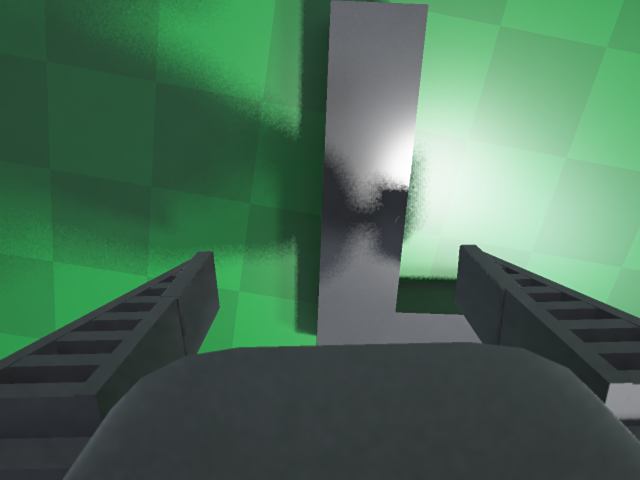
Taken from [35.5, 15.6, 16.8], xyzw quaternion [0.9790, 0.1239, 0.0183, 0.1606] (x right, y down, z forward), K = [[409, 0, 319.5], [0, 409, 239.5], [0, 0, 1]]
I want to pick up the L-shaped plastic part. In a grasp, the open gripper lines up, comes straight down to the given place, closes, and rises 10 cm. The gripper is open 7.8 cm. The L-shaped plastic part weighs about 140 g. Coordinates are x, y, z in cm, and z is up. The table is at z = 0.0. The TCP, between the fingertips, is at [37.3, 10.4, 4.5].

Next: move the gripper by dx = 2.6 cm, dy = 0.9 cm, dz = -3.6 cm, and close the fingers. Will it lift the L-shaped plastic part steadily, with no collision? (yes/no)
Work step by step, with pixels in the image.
Open fingertips: [305, 240] and [497, 234]
Their height above the table: 1.0 cm
Way in: clear.
The fingers overlap it by 1.9 cm from their tips.
Width at the pads: 2.8 cm
Once gripped, the pads press on it head-on.
Weight: about 140 g
Center of mass: [389, 245], 1.2 cm horizontally from the middle of where it's gripped
The pads can hold that.
Answer: yes

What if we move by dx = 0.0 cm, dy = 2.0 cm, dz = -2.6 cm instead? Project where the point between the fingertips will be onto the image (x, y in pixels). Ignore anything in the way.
[348, 202]

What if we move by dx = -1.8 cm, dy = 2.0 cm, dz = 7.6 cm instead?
[265, 346]

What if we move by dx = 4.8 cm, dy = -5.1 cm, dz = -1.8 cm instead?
[414, 395]
